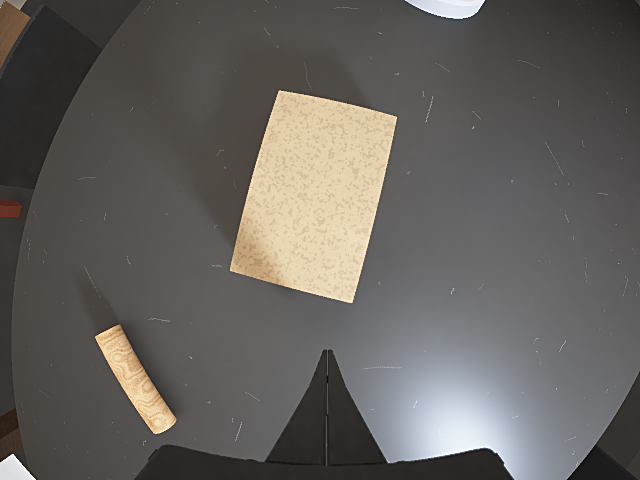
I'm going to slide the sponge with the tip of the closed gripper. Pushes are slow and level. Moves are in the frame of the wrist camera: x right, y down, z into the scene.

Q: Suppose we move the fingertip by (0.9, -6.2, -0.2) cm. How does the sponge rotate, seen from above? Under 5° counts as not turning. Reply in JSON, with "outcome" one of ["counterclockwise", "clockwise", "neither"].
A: {"outcome": "counterclockwise"}

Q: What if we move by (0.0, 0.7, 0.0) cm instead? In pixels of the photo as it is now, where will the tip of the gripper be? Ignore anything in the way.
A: (327, 364)

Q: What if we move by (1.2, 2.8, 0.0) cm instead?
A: (347, 394)
